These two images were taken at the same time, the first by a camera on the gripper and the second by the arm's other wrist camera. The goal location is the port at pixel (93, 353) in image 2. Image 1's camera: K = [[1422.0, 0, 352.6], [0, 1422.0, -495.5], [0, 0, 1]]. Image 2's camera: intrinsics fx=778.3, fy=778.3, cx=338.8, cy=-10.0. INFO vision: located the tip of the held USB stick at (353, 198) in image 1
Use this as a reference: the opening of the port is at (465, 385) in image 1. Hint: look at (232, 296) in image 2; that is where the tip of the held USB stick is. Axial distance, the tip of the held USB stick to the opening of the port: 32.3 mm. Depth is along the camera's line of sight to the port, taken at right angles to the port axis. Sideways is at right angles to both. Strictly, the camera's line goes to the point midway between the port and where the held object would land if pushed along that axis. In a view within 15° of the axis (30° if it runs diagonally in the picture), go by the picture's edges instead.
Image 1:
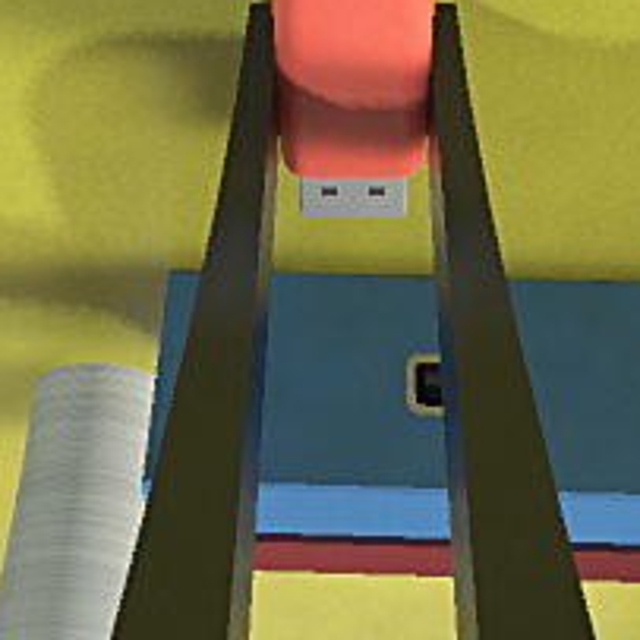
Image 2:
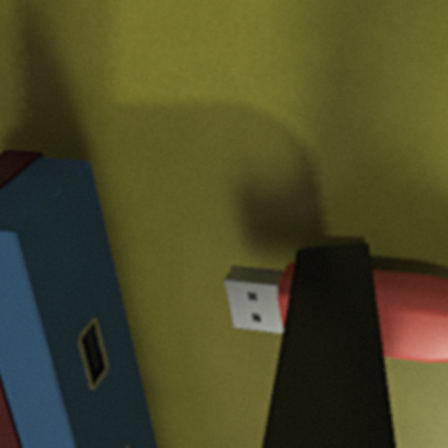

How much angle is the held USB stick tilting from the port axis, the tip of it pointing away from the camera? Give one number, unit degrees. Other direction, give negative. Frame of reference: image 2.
0

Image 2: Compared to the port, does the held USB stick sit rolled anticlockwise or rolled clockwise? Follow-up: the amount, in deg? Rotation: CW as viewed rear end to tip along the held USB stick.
Anticlockwise, 1 degree
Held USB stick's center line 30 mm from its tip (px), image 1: (353, 44)
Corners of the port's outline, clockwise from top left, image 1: (415, 362), (514, 365), (516, 408), (415, 405)
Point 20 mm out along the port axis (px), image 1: (473, 307)
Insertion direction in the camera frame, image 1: [0.00, 0.81, 0.58]
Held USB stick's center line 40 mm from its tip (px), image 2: (427, 318)
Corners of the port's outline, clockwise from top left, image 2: (94, 321), (105, 368), (93, 386), (80, 338)
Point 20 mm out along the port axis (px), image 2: (177, 366)
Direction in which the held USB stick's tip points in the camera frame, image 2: [-0.95, 0.01, 0.30]
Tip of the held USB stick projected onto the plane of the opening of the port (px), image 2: (95, 280)
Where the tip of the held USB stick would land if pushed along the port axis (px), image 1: (353, 332)

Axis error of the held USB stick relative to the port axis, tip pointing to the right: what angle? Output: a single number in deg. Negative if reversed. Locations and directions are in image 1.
0
